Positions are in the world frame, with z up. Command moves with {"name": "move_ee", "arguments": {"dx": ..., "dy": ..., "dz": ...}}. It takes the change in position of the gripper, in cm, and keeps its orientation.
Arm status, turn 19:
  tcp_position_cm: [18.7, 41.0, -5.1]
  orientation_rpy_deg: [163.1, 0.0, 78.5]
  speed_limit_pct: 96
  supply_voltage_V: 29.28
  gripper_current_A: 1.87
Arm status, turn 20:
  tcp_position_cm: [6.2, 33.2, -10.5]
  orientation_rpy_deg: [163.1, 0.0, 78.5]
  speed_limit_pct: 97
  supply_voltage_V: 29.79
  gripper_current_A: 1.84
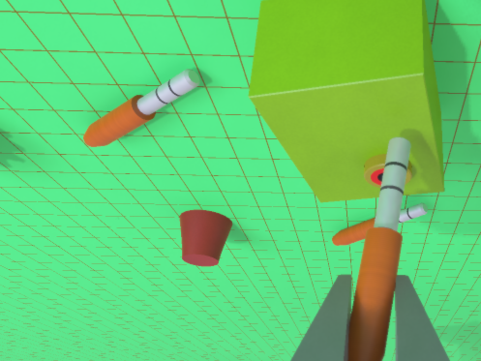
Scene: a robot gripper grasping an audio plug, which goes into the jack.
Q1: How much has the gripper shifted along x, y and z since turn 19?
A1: [-12.5, -7.8, -5.4]
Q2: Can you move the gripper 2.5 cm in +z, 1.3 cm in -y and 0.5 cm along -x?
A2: {"name": "move_ee", "arguments": {"dx": -0.5, "dy": -1.3, "dz": 2.5}}
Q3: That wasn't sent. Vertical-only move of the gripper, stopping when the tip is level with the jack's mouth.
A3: {"name": "move_ee", "arguments": {"dx": 0.0, "dy": 0.0, "dz": -0.3}}
